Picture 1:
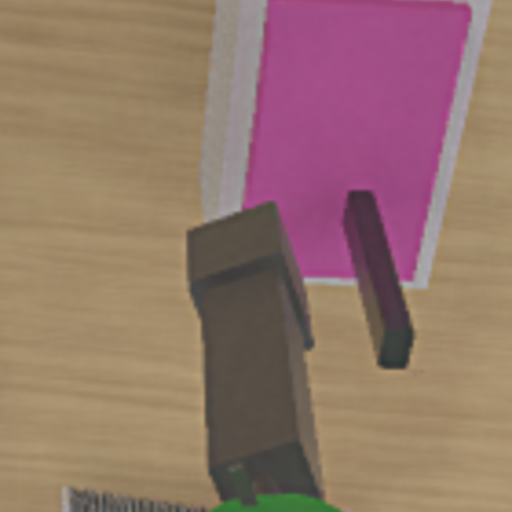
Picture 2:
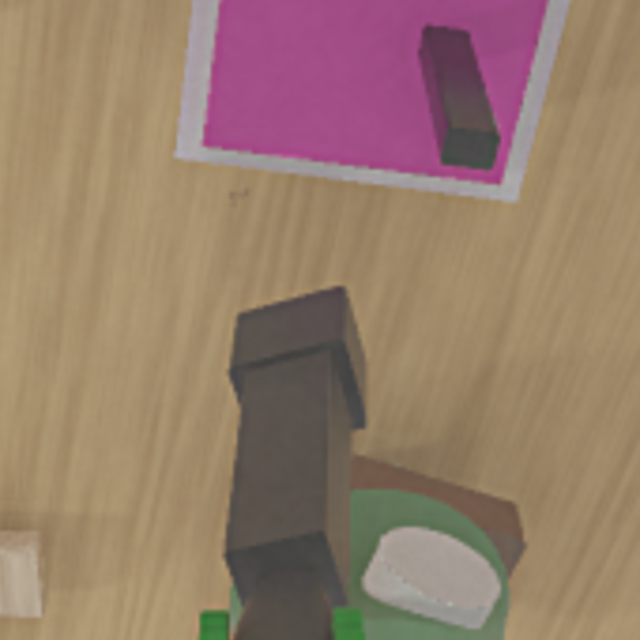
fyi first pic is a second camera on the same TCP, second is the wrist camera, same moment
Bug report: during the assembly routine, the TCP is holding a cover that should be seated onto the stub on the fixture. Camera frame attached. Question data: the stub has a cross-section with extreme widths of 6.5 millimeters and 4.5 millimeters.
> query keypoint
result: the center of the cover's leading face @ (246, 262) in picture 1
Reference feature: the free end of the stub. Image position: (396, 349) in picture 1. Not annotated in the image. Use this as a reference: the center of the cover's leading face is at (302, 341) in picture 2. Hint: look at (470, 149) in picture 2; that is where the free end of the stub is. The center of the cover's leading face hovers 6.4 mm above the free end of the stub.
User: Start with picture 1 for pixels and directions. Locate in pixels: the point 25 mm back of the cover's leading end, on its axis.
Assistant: (256, 364)
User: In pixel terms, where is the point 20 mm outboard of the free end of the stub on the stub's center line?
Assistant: (418, 433)
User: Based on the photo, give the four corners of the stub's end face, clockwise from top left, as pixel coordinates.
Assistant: (384, 328), (416, 330), (407, 369), (376, 368)
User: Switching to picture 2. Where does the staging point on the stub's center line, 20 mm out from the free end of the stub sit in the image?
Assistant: (487, 214)
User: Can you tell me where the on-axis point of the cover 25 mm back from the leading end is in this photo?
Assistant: (295, 447)
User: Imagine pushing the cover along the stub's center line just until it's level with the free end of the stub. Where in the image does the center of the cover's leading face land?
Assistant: (301, 318)
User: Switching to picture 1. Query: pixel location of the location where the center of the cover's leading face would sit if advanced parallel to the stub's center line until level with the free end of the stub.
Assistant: (243, 237)
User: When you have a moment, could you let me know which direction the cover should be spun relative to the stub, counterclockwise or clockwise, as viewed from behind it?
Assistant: Clockwise
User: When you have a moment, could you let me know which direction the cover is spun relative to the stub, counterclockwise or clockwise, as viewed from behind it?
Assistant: Counterclockwise
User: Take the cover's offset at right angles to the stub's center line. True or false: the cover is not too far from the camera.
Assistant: True
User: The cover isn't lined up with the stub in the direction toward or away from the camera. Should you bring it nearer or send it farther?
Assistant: Farther
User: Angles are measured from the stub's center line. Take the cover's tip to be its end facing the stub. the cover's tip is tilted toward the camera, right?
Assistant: no
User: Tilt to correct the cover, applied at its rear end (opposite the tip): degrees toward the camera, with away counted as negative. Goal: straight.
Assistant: -2°
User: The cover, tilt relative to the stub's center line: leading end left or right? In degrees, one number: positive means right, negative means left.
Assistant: 1
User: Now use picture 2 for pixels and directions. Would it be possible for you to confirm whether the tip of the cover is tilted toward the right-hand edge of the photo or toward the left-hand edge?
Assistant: It is tilted toward the right-hand edge.
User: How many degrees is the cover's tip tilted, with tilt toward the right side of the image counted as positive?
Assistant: 2°
